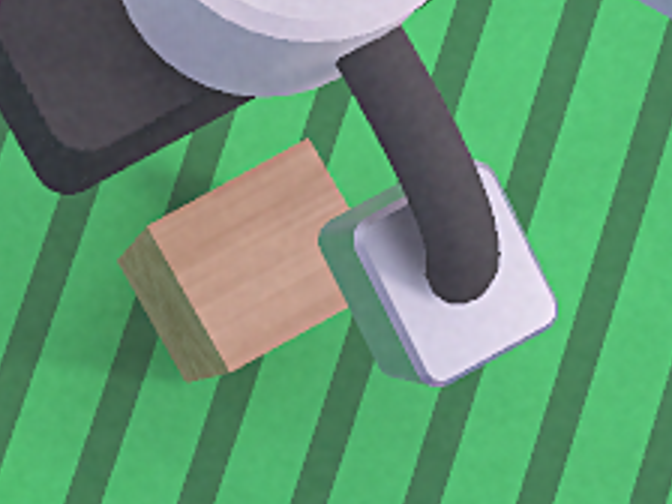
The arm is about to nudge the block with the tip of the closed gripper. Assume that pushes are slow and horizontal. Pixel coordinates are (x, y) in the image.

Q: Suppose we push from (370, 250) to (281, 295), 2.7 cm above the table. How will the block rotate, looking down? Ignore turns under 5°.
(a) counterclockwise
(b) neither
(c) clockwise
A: c
